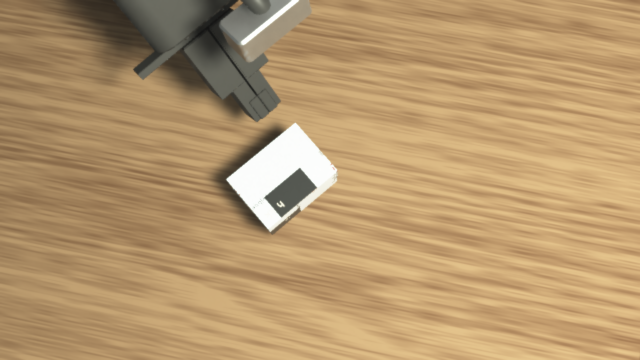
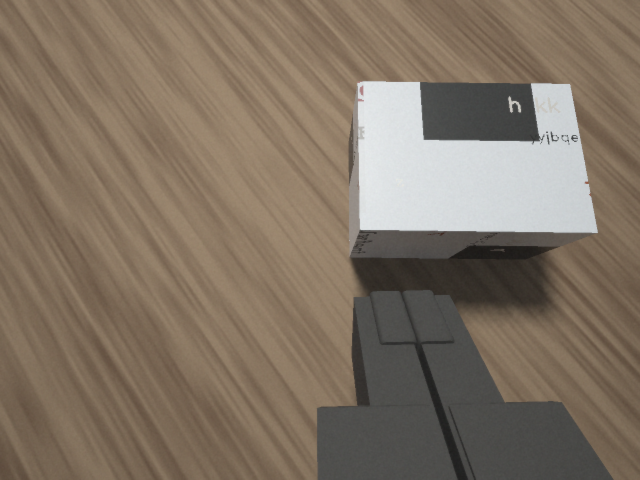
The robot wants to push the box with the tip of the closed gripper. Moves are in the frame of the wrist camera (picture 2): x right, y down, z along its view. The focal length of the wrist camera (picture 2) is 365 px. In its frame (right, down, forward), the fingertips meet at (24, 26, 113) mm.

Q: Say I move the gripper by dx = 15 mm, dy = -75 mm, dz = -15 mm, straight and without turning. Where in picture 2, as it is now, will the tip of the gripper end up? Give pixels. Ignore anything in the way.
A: (465, 58)

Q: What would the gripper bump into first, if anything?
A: Nothing

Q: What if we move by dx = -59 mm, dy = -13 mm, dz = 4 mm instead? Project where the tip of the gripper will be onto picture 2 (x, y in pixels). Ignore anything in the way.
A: (211, 280)

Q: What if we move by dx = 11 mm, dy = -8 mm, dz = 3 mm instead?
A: (429, 297)
